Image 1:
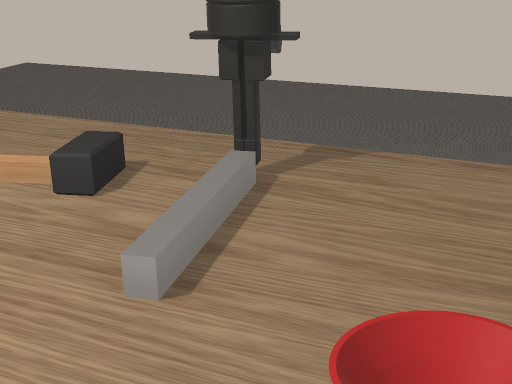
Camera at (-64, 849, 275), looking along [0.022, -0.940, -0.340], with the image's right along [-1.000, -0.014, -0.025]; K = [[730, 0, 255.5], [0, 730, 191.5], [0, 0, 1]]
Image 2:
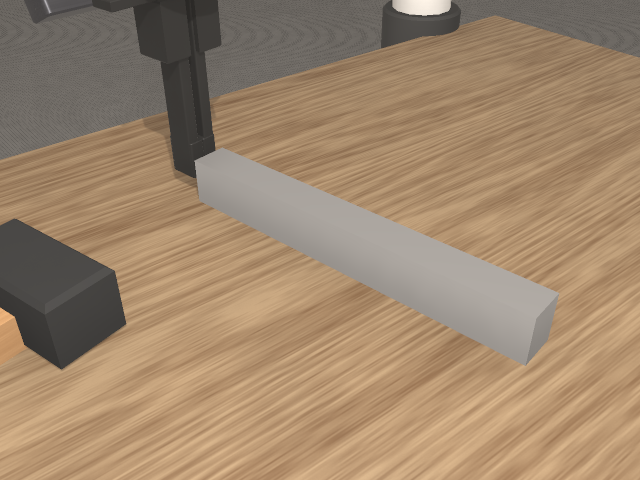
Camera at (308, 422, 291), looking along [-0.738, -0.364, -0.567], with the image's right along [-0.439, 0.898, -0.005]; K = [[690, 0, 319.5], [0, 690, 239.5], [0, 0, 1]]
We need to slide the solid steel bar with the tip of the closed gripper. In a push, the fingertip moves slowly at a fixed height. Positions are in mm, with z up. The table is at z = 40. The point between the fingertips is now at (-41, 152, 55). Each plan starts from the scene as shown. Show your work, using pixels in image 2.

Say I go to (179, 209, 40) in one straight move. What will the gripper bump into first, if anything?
Path of the gripper's tip: (196, 168) to (28, 433)
Height above the table: 15 mm to 0 mm
After 10 mm, a finger hits the solid steel bar at (200, 157).
Answer: The solid steel bar

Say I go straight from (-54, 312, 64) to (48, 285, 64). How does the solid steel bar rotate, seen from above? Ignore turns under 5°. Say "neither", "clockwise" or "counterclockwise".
Center of mass: (349, 239)
Path: (417, 199) to (306, 276)
Looking along the push, its line passes 12 mm left of the center of mass.
Pushing on the left turns it clockwise.
Answer: clockwise

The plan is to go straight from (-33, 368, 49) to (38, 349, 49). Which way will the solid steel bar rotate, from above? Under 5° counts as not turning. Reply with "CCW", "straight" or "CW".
Center of mass: (349, 239)
Path: (494, 258) to (424, 322)
Looking along the push, its line passes 71 mm left of the center of mass.
Pushing on the left turns it clockwise.
Answer: CW

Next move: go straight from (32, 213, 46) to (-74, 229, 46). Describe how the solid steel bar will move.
Center of mass: (349, 239)
Path: (212, 254) to (314, 182)
Looking along the push, its line passes 68 mm left of the center of mass.
Pushing on the left turns it clockwise.
Answer: It slides, and turns clockwise by about 30° (seen from above).
